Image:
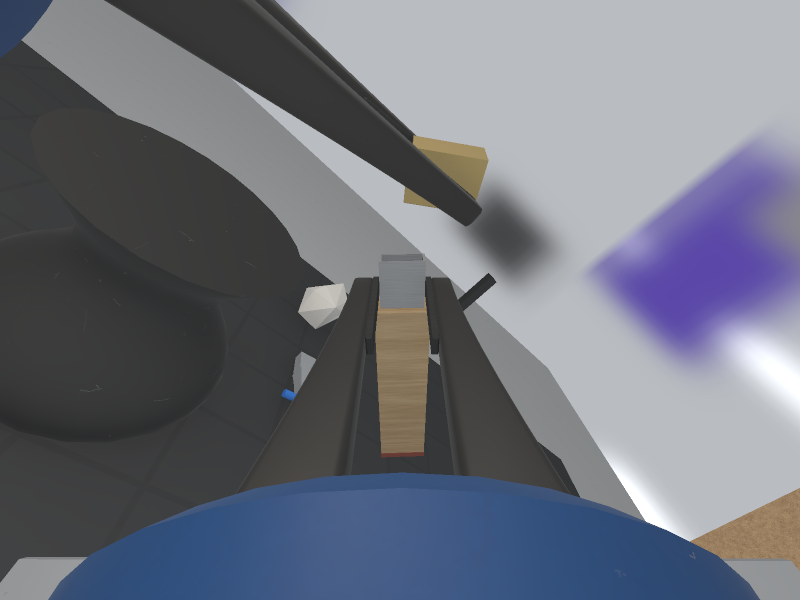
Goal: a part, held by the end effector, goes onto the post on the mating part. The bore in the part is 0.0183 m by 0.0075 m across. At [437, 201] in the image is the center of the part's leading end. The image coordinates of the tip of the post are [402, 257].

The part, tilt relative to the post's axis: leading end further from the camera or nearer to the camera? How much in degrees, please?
Further, 7.6°
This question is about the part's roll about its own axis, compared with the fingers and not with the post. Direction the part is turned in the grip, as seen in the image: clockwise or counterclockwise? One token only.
clockwise
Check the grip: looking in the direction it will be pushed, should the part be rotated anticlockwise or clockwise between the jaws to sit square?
It should be rotated anticlockwise between the jaws.
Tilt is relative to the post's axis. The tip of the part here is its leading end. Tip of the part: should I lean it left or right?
Right.
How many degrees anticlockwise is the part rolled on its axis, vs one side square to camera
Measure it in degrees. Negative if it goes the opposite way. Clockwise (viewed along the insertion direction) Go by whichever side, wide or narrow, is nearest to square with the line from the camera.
7.2
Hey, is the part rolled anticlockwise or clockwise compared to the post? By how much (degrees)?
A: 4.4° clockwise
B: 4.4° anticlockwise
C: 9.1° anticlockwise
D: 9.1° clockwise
A
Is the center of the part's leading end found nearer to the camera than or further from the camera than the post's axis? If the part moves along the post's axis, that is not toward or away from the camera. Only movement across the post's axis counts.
Nearer
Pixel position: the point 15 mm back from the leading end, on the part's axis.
[448, 152]
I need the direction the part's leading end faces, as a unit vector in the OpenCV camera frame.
[-0.15, 0.74, 0.65]
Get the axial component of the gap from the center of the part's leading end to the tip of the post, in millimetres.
23 mm
